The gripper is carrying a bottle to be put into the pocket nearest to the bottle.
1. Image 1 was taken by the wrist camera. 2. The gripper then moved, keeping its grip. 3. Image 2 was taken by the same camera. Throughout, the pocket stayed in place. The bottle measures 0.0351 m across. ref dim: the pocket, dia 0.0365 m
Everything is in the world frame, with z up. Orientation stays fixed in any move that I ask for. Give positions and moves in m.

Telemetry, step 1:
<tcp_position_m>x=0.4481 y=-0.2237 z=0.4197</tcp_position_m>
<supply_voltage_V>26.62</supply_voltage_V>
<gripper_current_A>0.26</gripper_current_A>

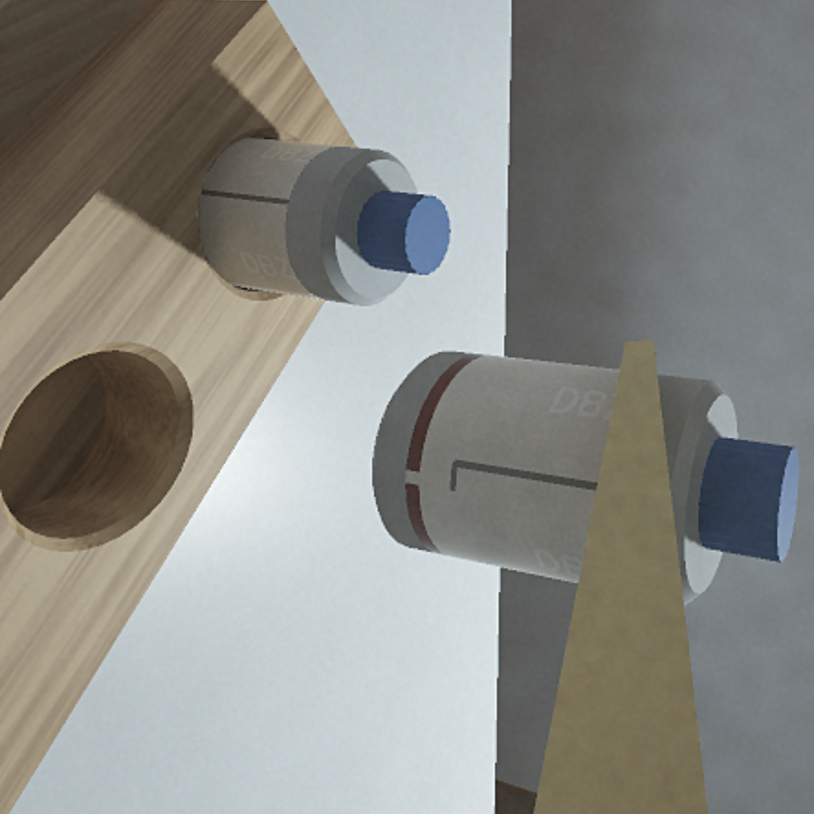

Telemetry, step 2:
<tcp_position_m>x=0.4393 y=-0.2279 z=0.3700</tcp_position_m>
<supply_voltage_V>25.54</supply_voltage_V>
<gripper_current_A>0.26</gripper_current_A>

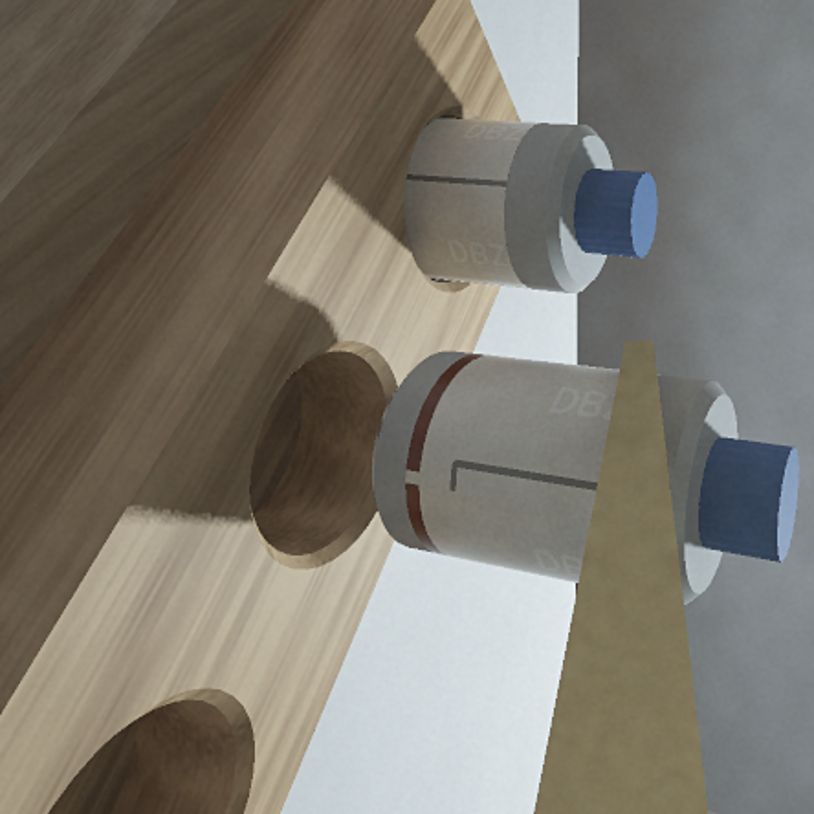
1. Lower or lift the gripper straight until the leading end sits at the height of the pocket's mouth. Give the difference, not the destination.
x=0.0000 y=0.0000 z=-0.0153
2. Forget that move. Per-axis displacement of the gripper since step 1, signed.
x=-0.0088 y=-0.0042 z=-0.0497
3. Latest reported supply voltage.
25.54 V
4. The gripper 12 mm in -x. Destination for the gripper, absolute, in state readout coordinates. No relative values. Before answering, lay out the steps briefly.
Now at x=0.4393 y=-0.2279 z=0.3700
Move by x=-0.0120 y=0.0000 z=0.0000
x: 0.4393 - 0.0120 = 0.4273
y: -0.2279 + 0.0000 = -0.2279
z: 0.3700 + 0.0000 = 0.3700
Final answer: x=0.4273 y=-0.2279 z=0.3700
